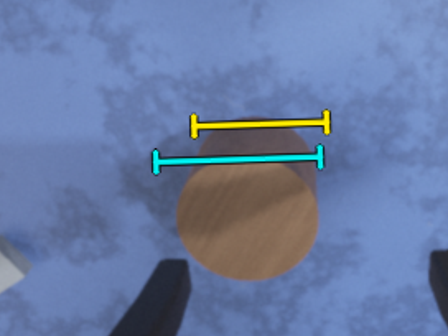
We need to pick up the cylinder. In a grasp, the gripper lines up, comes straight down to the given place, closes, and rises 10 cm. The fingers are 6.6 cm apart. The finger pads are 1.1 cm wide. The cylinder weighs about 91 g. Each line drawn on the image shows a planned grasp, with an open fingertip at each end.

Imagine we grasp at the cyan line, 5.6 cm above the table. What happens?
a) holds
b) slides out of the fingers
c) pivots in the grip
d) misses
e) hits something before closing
d
